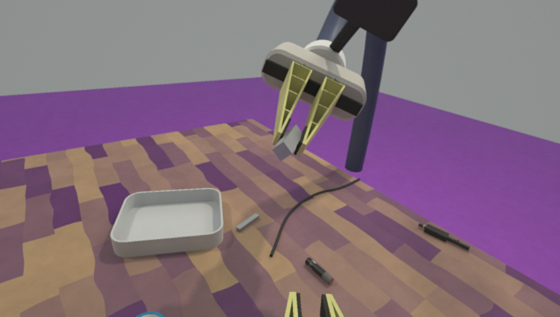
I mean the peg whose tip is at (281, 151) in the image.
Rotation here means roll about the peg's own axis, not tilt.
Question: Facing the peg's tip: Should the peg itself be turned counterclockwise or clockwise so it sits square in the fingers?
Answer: counterclockwise
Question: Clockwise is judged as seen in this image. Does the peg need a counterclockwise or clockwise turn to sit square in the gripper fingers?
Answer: counterclockwise
